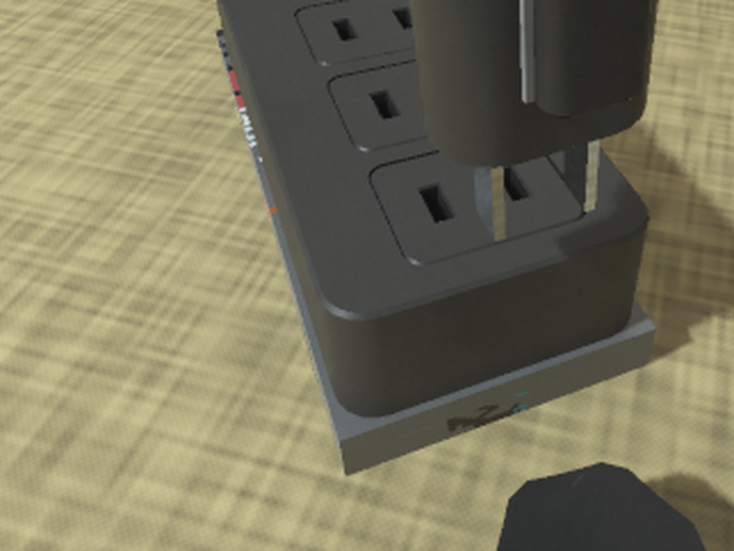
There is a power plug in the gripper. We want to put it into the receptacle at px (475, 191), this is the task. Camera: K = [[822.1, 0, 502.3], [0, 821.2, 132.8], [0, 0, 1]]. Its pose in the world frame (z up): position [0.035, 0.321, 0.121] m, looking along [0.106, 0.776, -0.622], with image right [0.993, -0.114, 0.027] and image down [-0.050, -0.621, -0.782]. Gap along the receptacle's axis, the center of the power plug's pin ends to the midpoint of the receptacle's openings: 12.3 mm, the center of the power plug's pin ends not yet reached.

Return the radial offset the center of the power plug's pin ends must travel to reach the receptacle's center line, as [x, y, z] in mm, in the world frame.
[-6.3, 17.6, 0.0]
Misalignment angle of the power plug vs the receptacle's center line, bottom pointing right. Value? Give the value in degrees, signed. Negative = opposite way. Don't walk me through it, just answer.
2.9
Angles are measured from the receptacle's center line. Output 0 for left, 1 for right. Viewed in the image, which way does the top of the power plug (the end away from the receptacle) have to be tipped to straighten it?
1
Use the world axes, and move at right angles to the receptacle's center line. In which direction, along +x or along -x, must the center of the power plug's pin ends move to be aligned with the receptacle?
-x
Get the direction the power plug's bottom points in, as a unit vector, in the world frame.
[0.05, 0.02, -1.00]
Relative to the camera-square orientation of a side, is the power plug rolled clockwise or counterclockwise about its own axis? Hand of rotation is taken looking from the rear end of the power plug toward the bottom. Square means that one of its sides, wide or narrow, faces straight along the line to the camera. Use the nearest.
Counterclockwise
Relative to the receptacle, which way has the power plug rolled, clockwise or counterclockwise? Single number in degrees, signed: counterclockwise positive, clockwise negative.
-0.5
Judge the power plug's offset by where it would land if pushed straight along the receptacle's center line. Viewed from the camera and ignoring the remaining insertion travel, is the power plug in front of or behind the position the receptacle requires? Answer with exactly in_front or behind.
in_front
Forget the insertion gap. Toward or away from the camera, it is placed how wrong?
Too much toward the camera
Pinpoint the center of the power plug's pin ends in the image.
(535, 210)
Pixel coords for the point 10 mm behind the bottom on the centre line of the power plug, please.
(535, 154)
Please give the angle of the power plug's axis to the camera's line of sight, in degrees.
44.4
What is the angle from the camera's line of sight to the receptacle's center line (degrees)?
47.4
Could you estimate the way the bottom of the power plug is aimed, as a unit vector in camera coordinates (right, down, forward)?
[0.02, 0.76, 0.64]
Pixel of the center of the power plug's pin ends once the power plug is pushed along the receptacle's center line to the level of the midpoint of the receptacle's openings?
(530, 274)
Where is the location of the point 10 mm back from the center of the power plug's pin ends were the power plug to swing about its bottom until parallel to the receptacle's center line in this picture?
(539, 152)
